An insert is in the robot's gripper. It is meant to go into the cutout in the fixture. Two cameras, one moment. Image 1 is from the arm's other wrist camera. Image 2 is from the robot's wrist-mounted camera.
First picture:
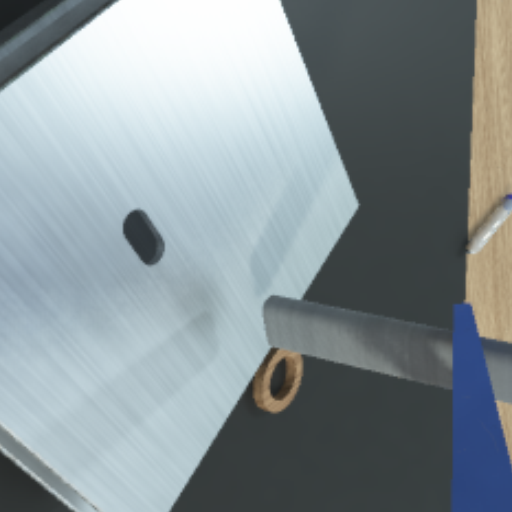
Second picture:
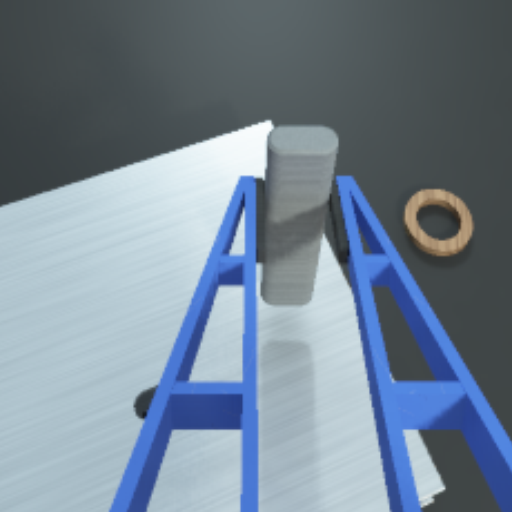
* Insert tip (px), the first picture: (270, 320)
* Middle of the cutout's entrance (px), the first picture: (144, 237)
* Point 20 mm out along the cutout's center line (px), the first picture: (216, 250)
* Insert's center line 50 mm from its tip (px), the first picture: (452, 360)
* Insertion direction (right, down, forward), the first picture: [-0.90, -0.09, 0.42]
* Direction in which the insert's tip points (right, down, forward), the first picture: [-0.91, -0.09, 0.42]
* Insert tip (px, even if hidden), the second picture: (286, 294)
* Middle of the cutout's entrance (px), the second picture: (161, 399)
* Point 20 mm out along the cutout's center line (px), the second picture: (154, 374)
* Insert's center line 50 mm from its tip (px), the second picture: (295, 203)
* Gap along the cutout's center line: 10.5 mm
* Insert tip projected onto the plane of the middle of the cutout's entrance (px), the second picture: (285, 308)
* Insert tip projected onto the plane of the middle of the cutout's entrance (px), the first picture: (238, 313)
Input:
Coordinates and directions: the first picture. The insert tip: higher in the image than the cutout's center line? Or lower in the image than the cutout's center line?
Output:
Lower
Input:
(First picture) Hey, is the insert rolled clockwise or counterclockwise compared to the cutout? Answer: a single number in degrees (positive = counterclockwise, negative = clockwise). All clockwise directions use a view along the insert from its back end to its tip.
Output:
-21
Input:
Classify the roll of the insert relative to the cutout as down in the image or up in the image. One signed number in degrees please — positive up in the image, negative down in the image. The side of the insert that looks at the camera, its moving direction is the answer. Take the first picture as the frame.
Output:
21
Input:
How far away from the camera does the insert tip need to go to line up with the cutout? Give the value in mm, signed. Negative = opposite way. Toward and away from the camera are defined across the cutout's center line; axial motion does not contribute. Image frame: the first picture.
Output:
-38.2
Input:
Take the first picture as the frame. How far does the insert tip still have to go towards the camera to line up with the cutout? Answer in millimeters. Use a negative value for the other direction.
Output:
38.2
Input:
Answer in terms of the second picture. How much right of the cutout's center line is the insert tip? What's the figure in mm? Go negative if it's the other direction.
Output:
35.2
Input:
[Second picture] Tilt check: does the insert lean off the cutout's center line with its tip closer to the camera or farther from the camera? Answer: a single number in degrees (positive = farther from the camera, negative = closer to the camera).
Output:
0
